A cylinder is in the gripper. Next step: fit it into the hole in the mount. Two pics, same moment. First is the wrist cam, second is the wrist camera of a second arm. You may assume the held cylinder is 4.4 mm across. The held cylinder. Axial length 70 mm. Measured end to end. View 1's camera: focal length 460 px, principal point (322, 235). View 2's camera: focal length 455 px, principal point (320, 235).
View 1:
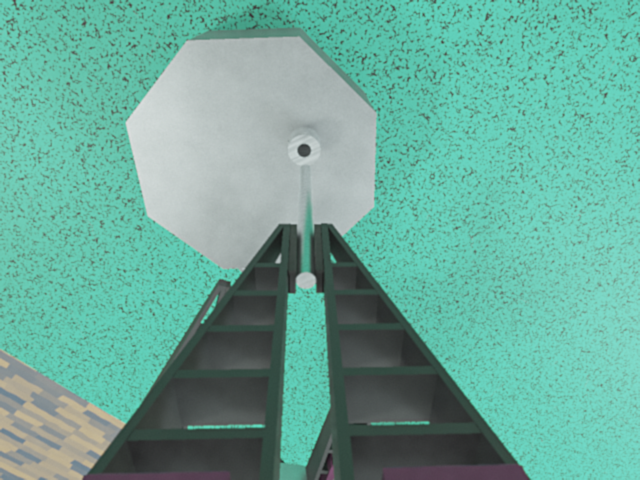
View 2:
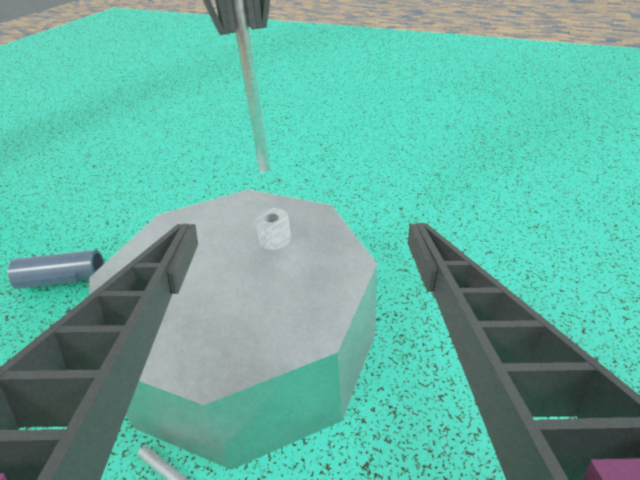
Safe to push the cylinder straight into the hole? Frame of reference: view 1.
Yes. It's lined up and straight, so guide it straight in.

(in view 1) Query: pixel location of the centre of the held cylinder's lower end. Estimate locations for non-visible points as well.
(305, 170)

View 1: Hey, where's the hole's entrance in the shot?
(304, 150)

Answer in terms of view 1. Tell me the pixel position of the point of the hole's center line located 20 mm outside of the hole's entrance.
(304, 167)

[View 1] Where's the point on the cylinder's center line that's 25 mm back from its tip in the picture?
(305, 198)

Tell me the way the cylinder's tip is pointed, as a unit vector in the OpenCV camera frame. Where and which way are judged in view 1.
[-0.03, -0.48, 0.88]

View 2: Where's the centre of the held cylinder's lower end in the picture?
(264, 169)

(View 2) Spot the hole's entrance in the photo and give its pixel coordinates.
(271, 217)

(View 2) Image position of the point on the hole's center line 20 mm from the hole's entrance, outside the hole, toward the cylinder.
(264, 174)

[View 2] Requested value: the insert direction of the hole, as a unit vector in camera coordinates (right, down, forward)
[0.06, 0.77, 0.64]

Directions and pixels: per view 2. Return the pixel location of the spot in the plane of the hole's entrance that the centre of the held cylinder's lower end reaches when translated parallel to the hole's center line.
(272, 217)

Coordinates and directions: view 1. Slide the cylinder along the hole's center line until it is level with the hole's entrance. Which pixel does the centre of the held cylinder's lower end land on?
(305, 150)
